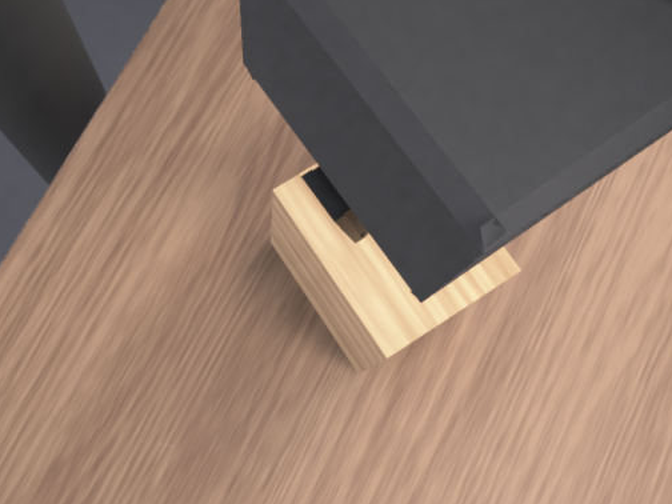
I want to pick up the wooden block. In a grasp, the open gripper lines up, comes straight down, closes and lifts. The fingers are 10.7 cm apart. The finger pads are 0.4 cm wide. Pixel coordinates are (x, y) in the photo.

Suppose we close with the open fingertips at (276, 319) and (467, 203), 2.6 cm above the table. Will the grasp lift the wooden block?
Yes.
